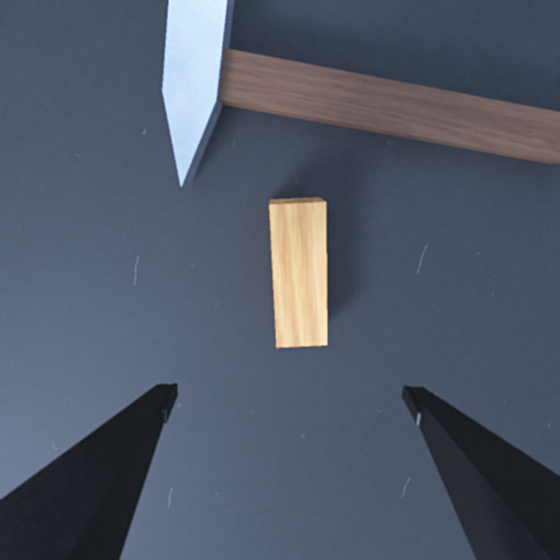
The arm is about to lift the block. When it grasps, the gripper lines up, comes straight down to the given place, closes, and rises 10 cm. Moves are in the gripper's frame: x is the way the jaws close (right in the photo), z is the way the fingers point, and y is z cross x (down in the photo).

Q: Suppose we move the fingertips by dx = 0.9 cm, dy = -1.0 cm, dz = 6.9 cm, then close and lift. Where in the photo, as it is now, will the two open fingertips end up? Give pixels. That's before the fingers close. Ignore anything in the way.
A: (218, 311) and (382, 313)

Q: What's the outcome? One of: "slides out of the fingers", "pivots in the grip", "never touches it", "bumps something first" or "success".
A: success

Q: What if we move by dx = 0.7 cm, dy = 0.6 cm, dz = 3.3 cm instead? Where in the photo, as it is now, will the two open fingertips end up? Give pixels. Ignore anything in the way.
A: (205, 364) and (393, 366)

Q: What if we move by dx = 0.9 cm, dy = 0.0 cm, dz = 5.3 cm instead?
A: (214, 337) and (387, 339)

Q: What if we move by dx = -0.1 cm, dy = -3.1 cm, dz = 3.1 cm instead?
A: (187, 298) and (387, 301)

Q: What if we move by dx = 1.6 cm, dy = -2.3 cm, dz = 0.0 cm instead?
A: (214, 341) and (445, 344)

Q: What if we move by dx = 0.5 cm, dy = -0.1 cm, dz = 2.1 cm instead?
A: (198, 362) and (399, 365)

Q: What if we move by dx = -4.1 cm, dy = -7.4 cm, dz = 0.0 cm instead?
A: (61, 219) and (319, 224)
